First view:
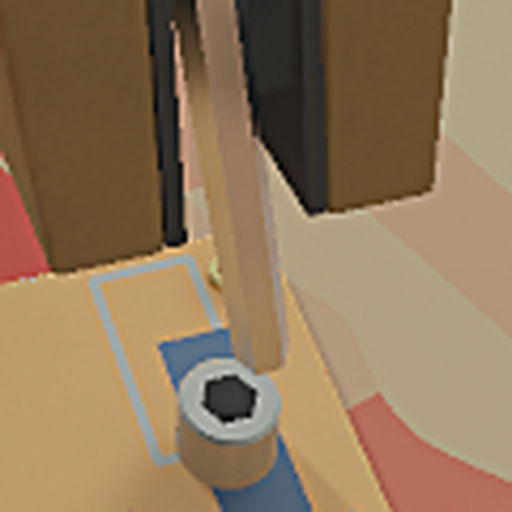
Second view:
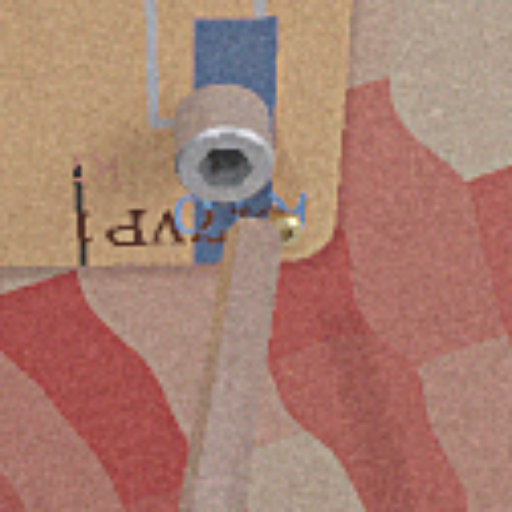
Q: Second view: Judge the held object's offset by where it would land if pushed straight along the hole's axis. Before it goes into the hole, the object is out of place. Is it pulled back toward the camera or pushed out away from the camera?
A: Pushed out
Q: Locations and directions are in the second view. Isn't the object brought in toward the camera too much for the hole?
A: No
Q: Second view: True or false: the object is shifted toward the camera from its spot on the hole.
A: False
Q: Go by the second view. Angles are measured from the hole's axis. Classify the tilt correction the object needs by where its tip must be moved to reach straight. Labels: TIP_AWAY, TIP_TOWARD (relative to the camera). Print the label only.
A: TIP_AWAY
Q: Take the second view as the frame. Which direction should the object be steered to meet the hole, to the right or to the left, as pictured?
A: It should be steered to the left.
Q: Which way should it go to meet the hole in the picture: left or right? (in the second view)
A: Left
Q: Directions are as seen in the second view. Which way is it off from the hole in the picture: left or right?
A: Right
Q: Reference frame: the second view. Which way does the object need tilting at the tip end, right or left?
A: Left
